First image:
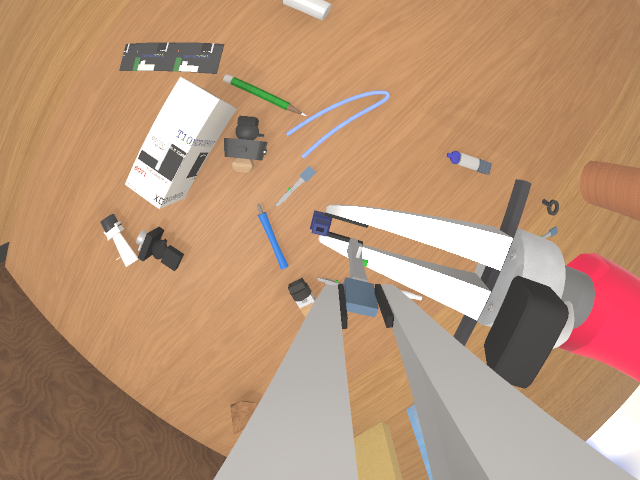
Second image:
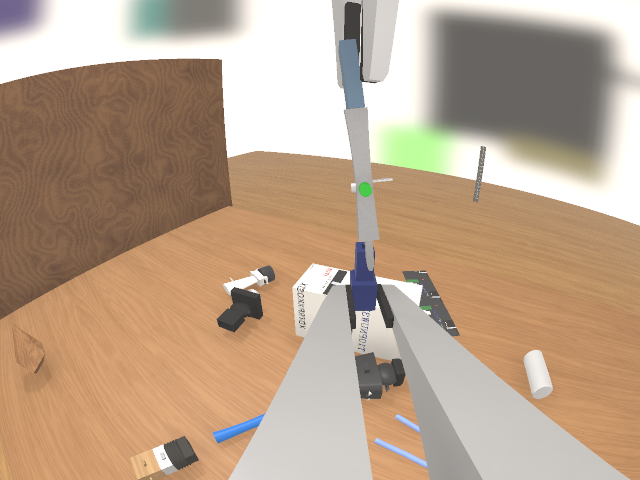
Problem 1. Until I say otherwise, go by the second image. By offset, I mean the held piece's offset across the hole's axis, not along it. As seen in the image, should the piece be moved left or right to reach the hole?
Left
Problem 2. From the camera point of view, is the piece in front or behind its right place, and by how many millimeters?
In front, 18.1 mm
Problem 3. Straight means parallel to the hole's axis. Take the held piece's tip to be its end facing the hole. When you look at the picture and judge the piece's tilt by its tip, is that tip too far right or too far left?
The tip is too far right.
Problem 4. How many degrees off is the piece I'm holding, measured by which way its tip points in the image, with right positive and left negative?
7°
